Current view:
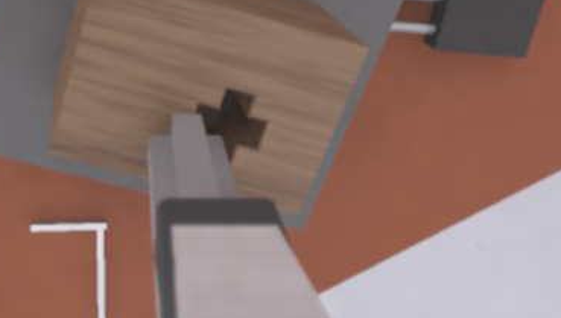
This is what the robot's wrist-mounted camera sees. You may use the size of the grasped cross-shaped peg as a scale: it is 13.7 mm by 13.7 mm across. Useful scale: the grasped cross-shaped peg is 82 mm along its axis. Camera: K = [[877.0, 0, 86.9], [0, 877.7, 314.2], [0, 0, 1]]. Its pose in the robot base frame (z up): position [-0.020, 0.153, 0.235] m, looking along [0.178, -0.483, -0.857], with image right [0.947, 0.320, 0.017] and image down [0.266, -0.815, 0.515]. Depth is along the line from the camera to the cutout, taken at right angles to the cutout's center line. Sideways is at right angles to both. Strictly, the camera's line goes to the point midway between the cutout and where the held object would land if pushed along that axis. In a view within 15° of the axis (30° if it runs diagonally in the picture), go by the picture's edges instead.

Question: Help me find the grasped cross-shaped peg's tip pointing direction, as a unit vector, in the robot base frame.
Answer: [0.06, 0.00, -1.00]
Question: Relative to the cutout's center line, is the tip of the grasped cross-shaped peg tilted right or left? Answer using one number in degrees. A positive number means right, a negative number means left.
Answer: 3
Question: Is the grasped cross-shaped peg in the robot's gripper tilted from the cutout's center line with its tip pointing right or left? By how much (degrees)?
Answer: Right, 3°
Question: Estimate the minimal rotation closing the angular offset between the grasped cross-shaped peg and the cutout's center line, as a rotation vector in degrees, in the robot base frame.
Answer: [0, 3, 0]
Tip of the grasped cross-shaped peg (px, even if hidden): (184, 148)
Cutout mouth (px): (228, 127)
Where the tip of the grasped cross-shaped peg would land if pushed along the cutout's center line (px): (183, 145)
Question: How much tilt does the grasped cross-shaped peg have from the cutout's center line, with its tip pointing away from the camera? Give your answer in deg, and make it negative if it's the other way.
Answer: 2
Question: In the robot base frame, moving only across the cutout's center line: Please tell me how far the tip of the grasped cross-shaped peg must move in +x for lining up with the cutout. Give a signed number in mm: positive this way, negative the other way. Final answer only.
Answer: 7
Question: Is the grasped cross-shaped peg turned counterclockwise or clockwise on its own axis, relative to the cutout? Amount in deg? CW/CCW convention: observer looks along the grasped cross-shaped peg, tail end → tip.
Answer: Counterclockwise, 15°
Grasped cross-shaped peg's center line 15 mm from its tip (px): (188, 176)
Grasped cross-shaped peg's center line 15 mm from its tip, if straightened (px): (193, 177)
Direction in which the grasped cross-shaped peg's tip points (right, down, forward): [0.04, -0.50, 0.86]
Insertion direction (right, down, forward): [-0.02, -0.51, 0.86]
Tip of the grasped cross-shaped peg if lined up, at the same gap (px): (229, 130)
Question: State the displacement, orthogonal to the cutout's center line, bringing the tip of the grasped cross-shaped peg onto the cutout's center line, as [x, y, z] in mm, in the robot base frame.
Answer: [6.9, 6.0, 0.0]
